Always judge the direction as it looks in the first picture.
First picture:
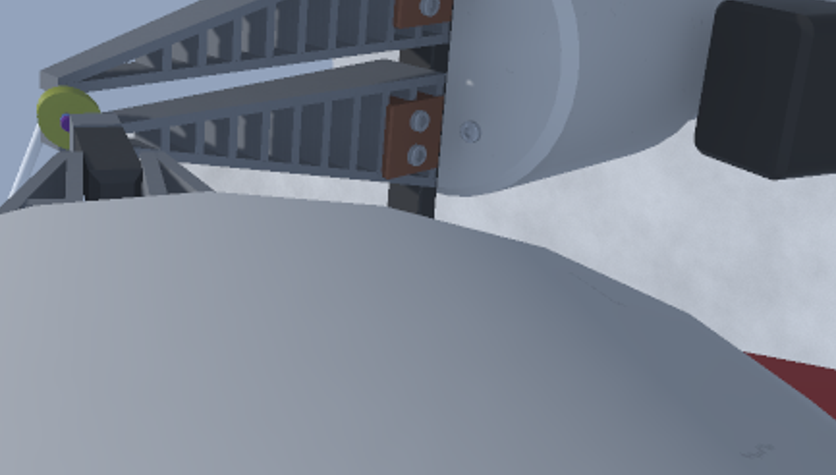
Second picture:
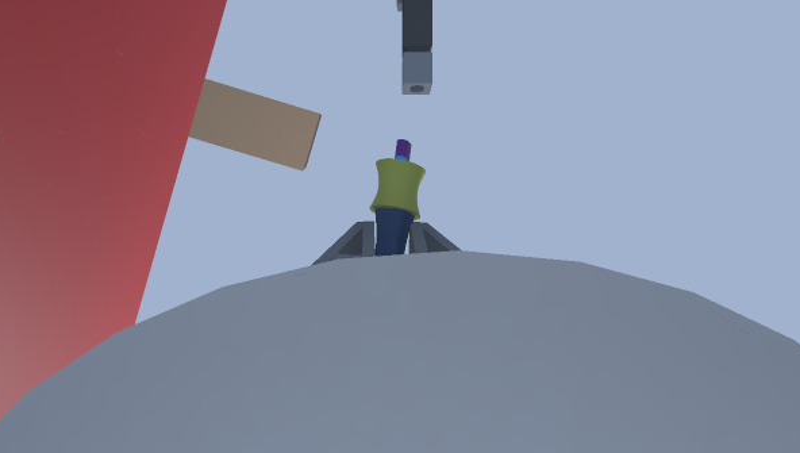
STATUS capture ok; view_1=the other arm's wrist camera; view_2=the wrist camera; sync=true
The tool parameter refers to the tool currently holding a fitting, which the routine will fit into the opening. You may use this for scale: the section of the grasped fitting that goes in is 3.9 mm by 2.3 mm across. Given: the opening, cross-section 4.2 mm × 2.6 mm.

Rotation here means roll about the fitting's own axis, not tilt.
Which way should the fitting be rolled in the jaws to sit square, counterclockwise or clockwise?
Counterclockwise

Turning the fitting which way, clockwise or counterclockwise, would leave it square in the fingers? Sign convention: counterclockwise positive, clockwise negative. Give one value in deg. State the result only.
27

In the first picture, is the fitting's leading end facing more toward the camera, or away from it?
Toward
